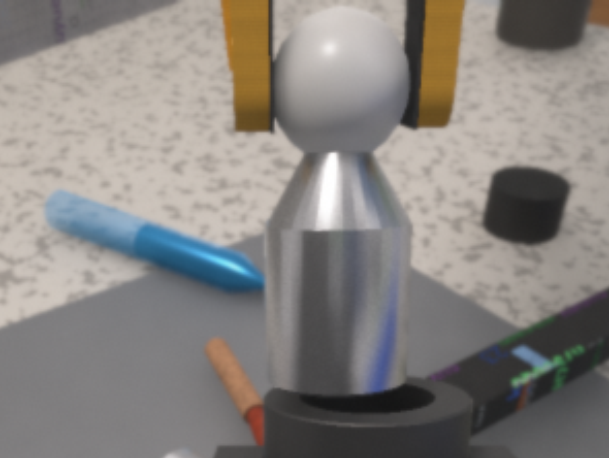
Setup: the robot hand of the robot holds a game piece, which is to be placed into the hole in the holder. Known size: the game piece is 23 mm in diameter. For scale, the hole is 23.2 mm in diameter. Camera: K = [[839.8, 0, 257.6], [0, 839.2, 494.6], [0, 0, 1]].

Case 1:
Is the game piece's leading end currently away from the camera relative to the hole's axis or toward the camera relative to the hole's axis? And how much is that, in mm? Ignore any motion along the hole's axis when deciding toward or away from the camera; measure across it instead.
toward, 3.9 mm
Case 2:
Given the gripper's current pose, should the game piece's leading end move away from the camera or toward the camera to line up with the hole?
away
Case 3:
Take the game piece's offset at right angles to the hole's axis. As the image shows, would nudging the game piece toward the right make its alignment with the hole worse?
No
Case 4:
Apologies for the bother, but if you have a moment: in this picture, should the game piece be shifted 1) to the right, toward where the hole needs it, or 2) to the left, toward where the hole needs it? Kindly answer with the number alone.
1
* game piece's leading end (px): (336, 380)
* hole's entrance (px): (366, 395)
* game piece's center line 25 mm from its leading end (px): (337, 223)
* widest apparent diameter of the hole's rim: 136 px
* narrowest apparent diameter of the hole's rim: 33 px
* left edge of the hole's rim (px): (299, 395)
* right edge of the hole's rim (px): (435, 396)
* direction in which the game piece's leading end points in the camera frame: [0.02, 0.93, 0.36]
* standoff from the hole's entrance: 3.5 mm
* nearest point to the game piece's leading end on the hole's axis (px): (367, 375)
